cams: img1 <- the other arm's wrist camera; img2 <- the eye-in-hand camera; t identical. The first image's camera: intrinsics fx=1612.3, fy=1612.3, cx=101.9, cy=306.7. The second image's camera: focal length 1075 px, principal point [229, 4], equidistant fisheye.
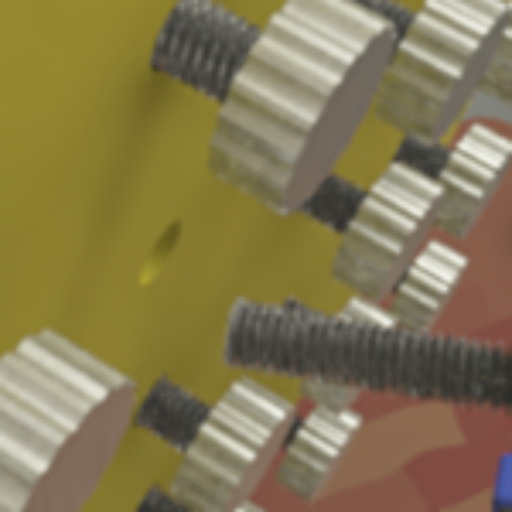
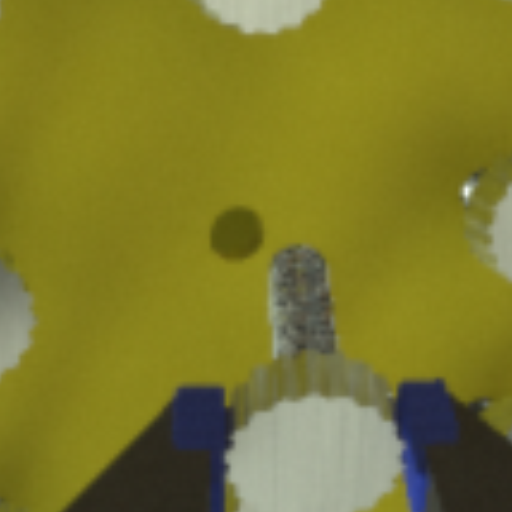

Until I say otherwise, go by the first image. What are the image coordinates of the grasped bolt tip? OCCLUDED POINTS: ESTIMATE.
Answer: [231, 332]
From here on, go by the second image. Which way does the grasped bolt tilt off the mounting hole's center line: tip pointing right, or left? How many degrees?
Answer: right, 18°
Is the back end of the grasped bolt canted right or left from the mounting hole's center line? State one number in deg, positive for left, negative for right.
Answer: 18
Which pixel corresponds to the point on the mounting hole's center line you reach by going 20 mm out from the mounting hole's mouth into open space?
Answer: [285, 282]
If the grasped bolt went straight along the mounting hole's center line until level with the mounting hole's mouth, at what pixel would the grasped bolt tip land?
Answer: [267, 239]
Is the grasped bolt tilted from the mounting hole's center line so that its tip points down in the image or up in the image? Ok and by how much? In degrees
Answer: up, 11°
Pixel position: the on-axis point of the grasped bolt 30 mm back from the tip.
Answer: [310, 406]
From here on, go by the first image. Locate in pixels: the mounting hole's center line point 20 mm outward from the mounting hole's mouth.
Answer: [310, 342]
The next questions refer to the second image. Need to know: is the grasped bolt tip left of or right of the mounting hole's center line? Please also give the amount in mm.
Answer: right, 4.7 mm
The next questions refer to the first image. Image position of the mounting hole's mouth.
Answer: [161, 252]
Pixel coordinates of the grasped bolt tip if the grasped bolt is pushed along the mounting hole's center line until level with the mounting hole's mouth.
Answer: [138, 275]
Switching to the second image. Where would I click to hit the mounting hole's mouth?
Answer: [237, 234]
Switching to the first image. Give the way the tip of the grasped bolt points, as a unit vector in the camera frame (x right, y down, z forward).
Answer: [-0.94, -0.16, 0.29]
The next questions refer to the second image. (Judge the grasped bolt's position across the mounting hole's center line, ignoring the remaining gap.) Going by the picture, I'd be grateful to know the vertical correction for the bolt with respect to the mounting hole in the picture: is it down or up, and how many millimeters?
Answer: Up, 1.2 mm
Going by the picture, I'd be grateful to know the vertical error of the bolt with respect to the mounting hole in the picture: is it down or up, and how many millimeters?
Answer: Down, 1.2 mm
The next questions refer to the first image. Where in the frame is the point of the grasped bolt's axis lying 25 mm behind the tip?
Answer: [459, 371]
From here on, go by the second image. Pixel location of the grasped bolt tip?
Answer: [297, 267]
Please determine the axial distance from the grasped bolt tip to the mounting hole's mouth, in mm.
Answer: 12.4 mm
